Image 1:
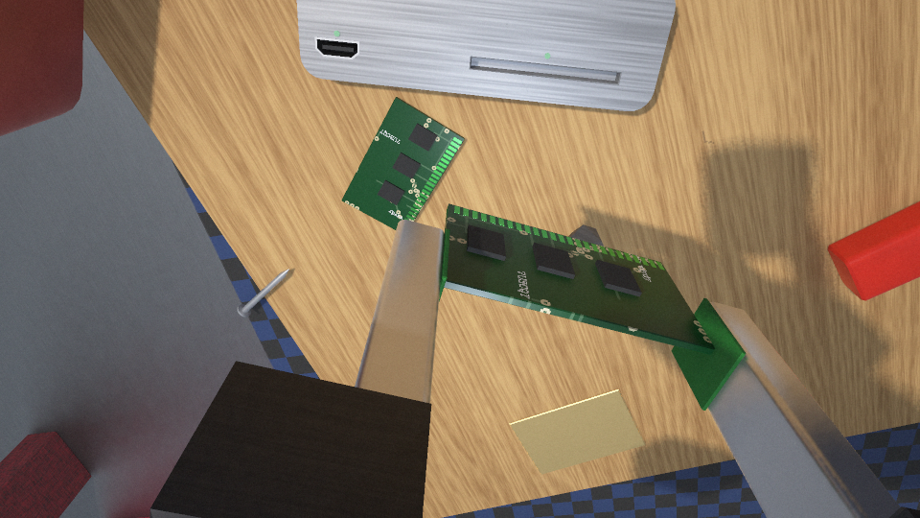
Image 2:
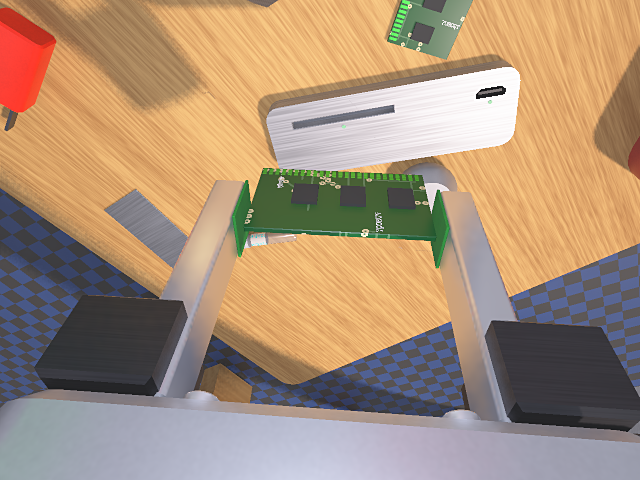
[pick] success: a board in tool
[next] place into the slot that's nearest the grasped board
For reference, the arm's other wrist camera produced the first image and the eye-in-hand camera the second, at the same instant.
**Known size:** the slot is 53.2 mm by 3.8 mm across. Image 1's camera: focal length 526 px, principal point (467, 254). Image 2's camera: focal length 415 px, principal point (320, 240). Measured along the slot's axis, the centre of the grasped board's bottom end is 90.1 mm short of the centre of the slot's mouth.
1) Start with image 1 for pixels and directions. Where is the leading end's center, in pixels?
(556, 236)
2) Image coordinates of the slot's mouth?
(545, 70)
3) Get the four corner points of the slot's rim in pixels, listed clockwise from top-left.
(471, 57), (620, 73), (618, 84), (470, 68)
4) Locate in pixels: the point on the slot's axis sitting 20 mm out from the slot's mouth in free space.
(549, 82)
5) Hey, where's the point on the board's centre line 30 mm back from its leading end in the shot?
(580, 315)
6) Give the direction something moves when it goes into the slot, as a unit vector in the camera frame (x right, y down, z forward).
[0.05, -0.49, 0.87]
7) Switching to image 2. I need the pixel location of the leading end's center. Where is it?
(342, 173)
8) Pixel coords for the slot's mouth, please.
(342, 117)
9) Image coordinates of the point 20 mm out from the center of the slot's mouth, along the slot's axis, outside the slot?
(343, 134)
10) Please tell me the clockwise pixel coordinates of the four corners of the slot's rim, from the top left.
(291, 122), (393, 105), (394, 112), (293, 129)
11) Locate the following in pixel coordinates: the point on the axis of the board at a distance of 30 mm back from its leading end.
(339, 231)
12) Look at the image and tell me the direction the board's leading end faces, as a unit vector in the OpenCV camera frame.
[0.07, -0.64, 0.76]
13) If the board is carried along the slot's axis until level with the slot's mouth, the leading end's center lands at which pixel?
(337, 78)
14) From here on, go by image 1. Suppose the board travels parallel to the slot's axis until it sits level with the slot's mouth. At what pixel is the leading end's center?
(534, 126)
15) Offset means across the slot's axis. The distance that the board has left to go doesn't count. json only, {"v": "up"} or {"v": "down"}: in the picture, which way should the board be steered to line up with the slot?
{"v": "up"}
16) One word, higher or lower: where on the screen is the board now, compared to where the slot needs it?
lower
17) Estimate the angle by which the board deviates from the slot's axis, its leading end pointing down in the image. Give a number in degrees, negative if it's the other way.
0
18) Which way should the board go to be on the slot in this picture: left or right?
right
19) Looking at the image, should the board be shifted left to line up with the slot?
No
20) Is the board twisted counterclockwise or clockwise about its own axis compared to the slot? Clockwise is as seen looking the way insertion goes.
clockwise
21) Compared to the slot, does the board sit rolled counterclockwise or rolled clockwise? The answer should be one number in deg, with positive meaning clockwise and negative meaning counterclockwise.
11
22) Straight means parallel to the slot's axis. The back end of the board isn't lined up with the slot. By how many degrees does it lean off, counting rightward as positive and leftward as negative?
+3°
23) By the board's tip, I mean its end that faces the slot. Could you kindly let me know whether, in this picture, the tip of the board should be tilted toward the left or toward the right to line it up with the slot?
The tip should be tilted toward the right.
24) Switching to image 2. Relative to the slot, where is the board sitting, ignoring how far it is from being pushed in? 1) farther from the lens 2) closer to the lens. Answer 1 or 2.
2
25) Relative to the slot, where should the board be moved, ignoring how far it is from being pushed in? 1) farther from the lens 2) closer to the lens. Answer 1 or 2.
1
